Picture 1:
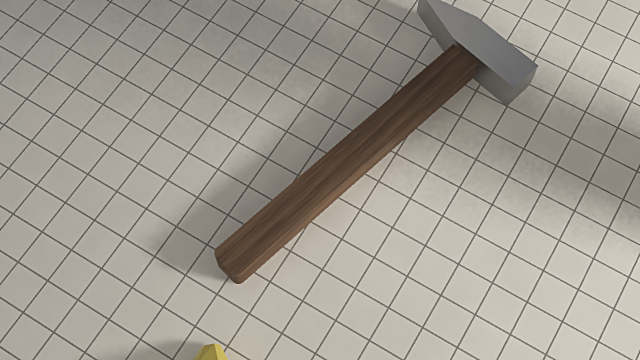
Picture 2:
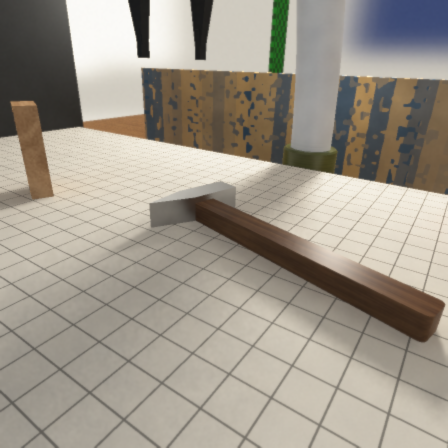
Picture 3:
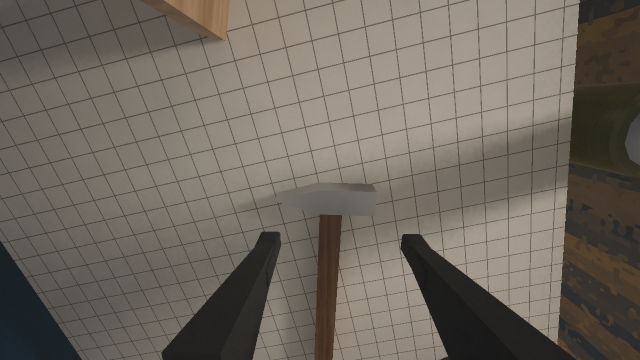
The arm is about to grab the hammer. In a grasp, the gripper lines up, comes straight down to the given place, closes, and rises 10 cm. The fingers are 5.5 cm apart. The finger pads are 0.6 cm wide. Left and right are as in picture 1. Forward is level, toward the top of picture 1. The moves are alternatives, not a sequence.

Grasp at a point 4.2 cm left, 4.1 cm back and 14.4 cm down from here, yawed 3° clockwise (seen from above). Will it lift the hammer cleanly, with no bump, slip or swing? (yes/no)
yes

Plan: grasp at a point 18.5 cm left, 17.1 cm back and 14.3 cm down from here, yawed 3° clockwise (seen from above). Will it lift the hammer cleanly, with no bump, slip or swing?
No

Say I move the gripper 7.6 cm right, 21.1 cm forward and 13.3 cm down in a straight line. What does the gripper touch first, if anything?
The tall wooden block

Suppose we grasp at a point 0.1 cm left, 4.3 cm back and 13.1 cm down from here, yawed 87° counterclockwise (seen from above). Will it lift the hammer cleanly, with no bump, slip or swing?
Yes.

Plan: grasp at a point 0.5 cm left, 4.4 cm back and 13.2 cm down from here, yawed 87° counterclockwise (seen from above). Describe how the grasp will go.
It's held firmly, and lifts cleanly.
